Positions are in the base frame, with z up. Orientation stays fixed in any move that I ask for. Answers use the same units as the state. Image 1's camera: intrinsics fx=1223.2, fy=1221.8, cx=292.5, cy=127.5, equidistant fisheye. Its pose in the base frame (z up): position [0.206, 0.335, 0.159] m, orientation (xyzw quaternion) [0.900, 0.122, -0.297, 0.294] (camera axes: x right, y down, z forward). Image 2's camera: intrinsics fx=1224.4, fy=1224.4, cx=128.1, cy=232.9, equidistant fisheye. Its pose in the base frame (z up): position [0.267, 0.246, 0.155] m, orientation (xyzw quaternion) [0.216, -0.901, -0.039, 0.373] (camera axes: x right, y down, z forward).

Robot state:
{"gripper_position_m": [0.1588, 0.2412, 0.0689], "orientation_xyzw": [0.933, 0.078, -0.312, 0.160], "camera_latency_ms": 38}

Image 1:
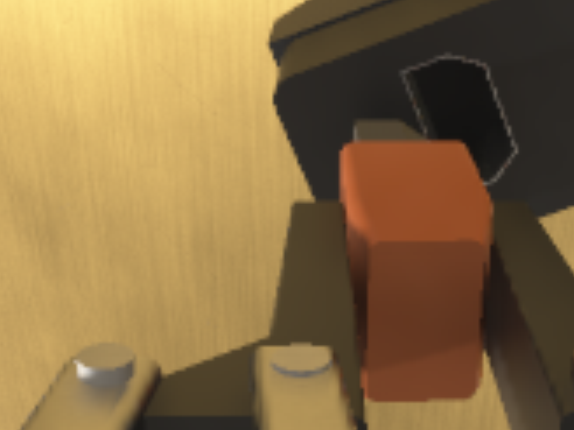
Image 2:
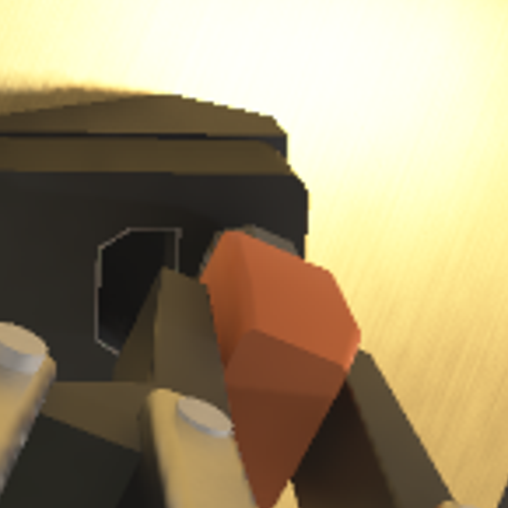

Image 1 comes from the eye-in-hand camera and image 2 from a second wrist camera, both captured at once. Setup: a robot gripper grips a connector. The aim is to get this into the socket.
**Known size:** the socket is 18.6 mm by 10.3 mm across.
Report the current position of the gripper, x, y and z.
[0.1588, 0.2412, 0.0689]
